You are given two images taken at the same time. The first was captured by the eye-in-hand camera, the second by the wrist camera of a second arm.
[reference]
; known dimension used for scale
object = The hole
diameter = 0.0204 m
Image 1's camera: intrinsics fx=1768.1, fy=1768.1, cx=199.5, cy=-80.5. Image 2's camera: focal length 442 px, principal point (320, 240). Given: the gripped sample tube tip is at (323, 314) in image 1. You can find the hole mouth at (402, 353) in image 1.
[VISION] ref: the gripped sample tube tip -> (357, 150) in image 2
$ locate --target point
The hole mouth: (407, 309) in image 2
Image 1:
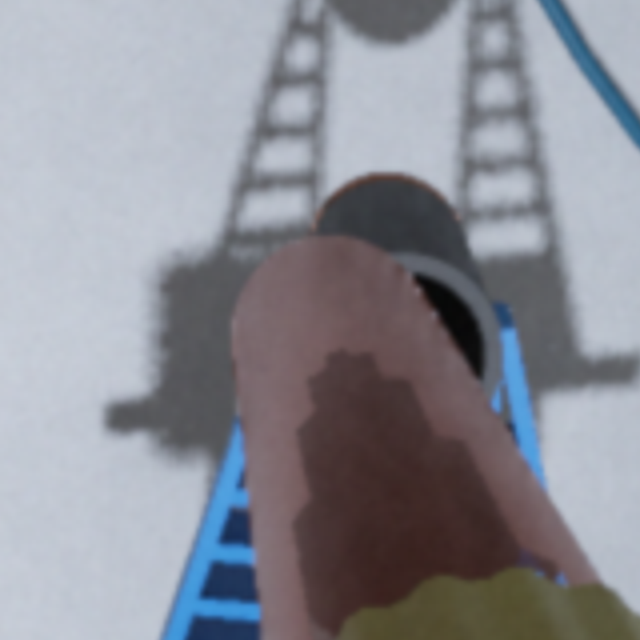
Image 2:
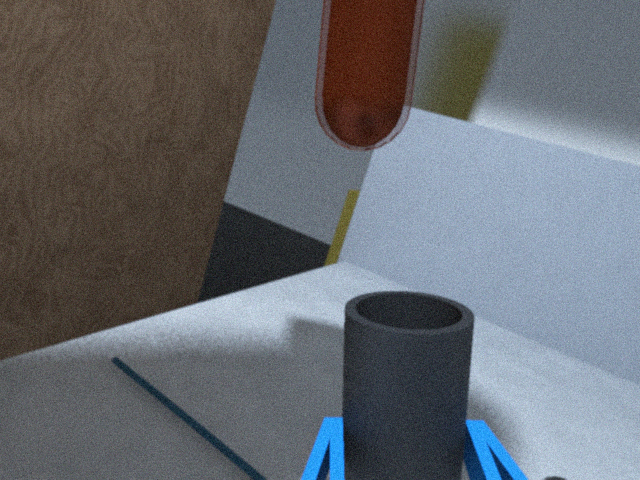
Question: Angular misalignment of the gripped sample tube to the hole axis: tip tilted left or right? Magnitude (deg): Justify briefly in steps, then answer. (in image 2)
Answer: Tip at (357, 150)
20 mm back along its center line: (368, 49)
If it were straight, that would be at (360, 48)
The difference has a component of 8.0 px right
At about 5.01 px/mm, that's 8.0 / 5.01 = 1.6 mm
Its tail end leans asin(1.6 / 20) = 5° that way, so its tip points left
=> left, 5°
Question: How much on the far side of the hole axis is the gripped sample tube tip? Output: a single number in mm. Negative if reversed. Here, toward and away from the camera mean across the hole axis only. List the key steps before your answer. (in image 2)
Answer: Image 2: tip at (357, 150), hole at (407, 309)
Image 1: tip at (323, 314), hole at (402, 353)
Let g be the gap along the axis, d the offset away from image 2's camera, and s the offset to the right in image 2
s ≈ -11.2 mm
In image 2 it looks 31.9 mm out along the axis: 0.94 g + 0.33 d + 0.02 s = 31.9
In image 1 it looks -5.0 mm out along the axis: 0.26 g - 0.92 d + 0.29 s = -5.0
Solving: g = 30.5 mm, d = 10.5 mm
=> 10.5
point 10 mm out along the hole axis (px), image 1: (405, 376)
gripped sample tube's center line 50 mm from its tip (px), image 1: (373, 459)
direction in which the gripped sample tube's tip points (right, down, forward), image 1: [-0.01, 0.00, 1.00]
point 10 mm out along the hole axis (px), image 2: (410, 259)
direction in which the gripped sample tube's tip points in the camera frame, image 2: [-0.10, 0.98, 0.16]
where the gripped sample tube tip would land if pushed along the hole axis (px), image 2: (353, 290)
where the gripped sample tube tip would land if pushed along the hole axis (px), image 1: (325, 253)
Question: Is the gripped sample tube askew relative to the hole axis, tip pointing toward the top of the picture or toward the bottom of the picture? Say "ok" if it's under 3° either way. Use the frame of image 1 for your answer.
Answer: ok
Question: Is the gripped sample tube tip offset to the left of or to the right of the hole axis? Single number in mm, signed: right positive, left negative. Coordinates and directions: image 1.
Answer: -9.3
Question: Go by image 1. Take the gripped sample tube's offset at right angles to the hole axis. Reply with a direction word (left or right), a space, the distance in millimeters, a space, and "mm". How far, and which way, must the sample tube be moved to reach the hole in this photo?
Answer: right 9.3 mm
